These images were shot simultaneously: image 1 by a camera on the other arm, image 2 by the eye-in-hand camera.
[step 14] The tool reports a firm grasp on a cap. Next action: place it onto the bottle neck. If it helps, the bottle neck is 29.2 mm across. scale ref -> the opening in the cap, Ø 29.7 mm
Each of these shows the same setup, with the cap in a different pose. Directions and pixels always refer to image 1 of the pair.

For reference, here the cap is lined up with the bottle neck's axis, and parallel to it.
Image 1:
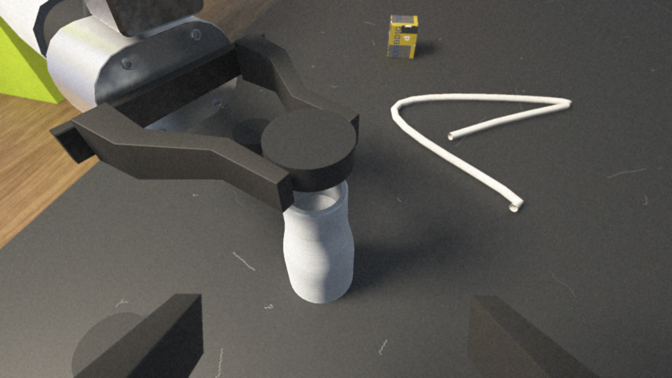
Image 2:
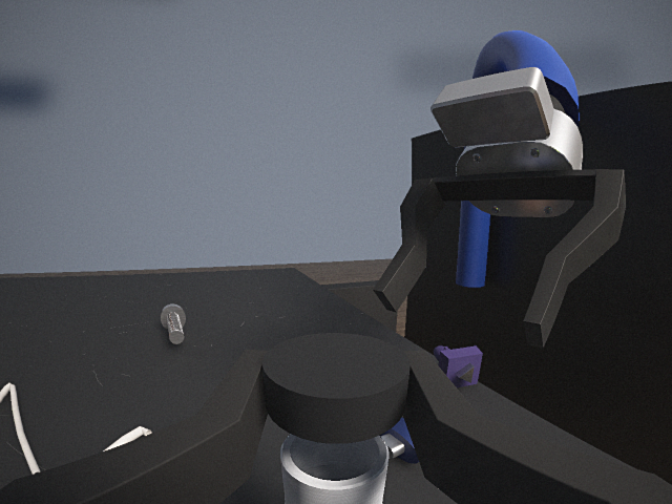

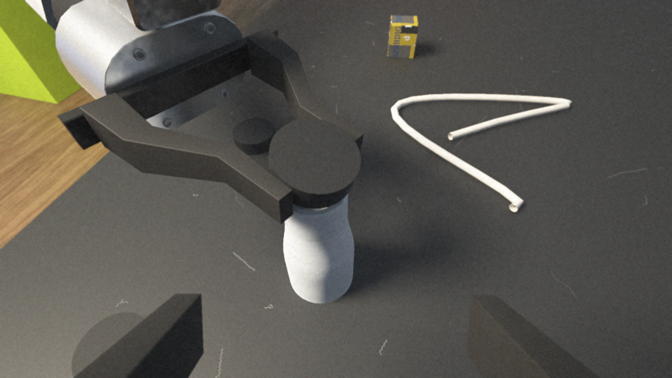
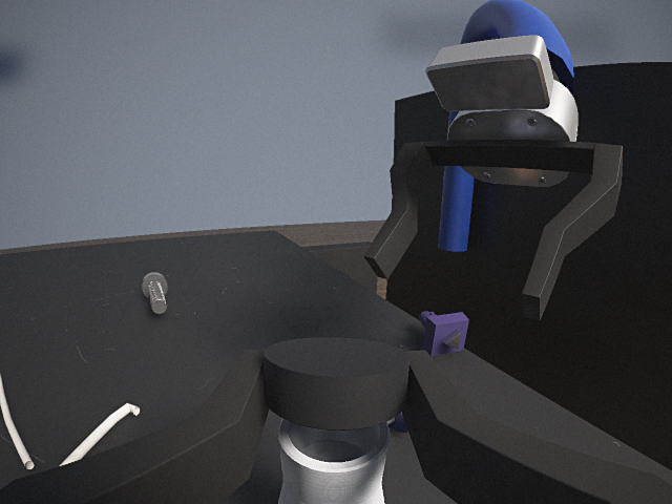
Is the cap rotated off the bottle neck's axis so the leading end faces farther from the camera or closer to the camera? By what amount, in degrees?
13° farther

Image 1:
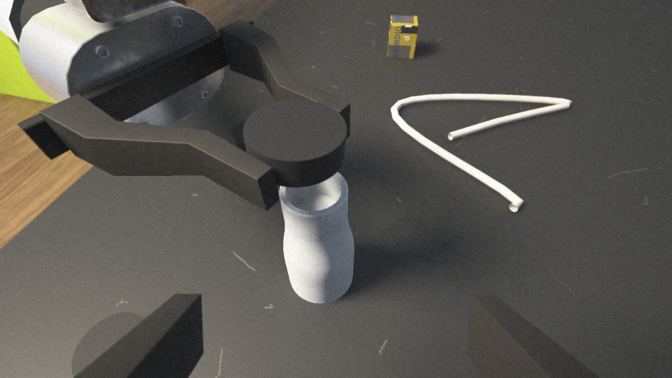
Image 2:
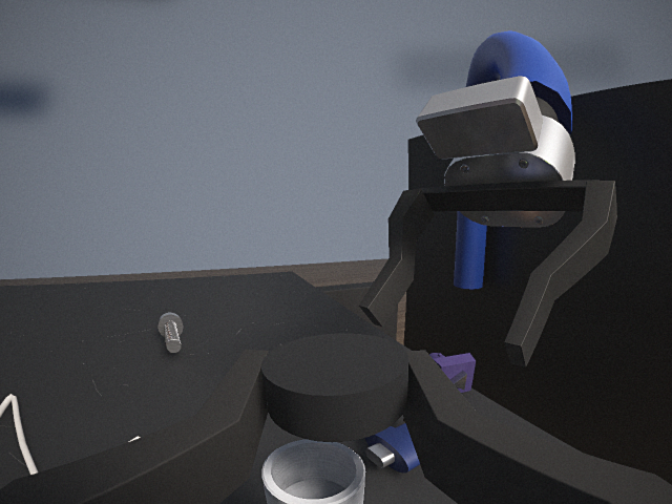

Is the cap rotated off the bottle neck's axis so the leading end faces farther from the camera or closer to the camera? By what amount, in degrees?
1° closer

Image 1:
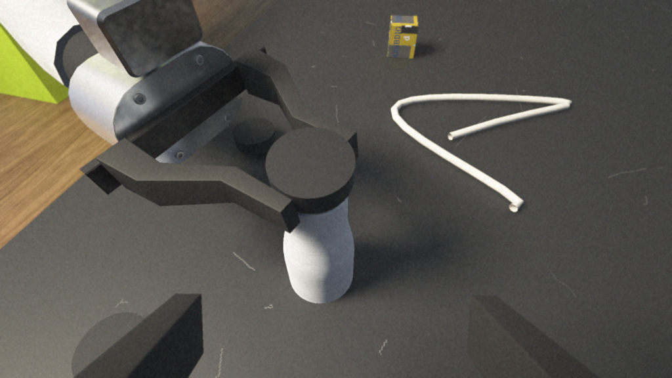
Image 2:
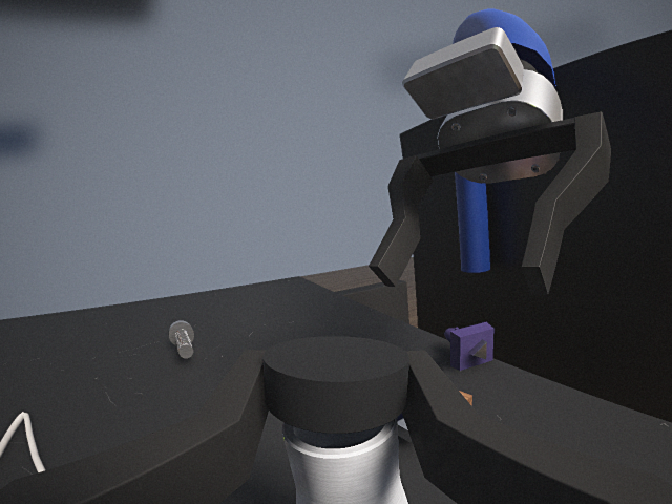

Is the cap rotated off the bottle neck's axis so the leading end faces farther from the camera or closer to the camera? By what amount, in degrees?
9° farther

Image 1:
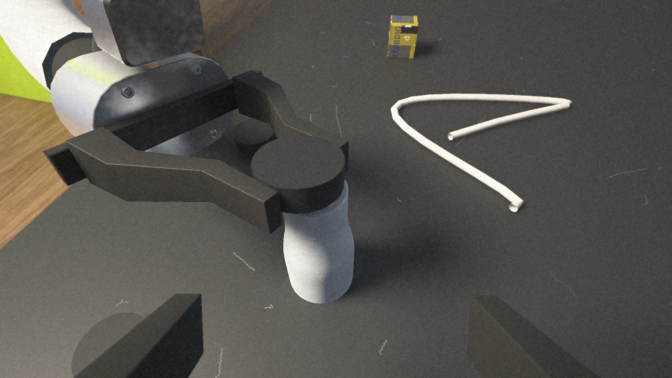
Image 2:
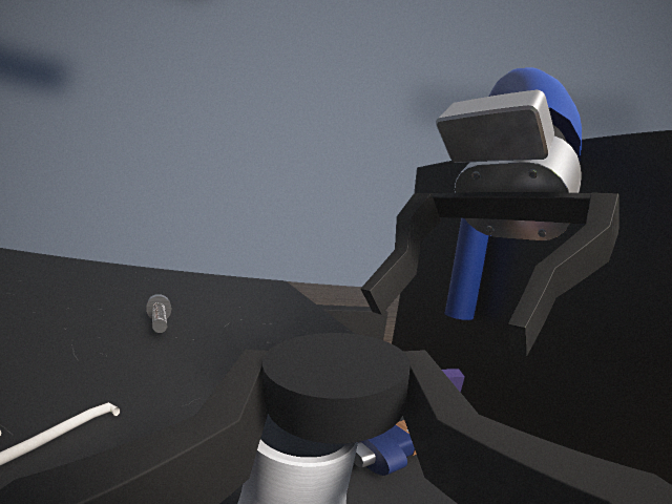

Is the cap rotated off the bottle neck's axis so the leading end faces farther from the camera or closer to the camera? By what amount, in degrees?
8° closer

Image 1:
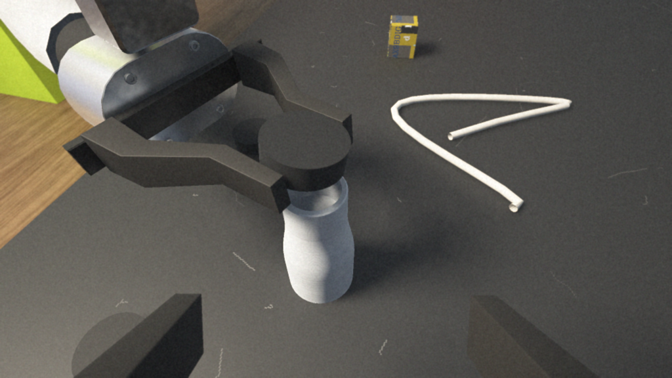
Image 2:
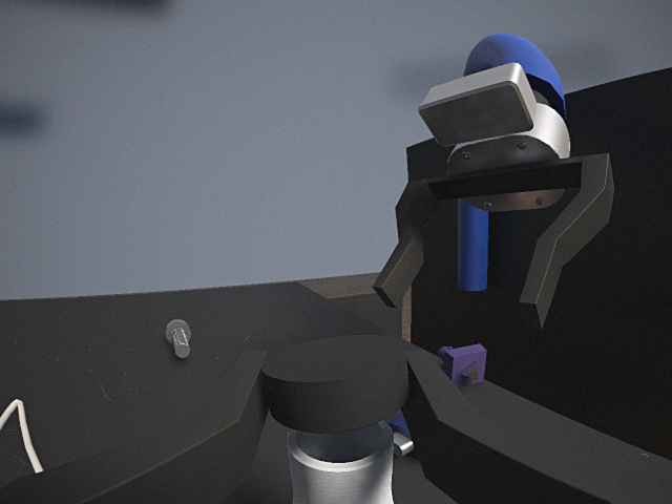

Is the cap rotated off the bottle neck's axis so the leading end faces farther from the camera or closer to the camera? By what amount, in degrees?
0°
